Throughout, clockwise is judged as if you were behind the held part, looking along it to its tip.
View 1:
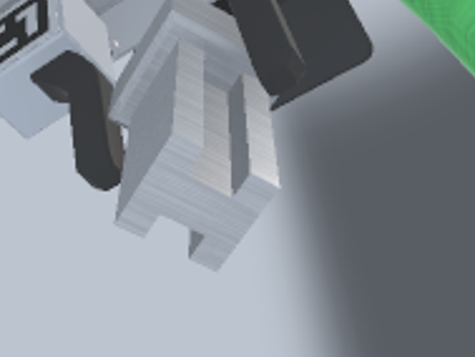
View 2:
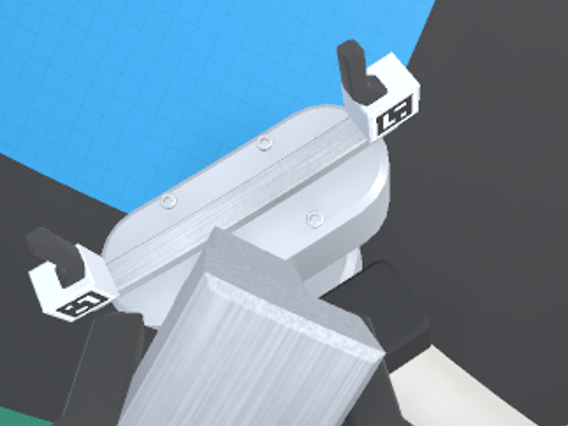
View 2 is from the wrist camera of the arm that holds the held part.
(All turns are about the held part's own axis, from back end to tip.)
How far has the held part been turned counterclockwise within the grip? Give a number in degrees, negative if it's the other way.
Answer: -28
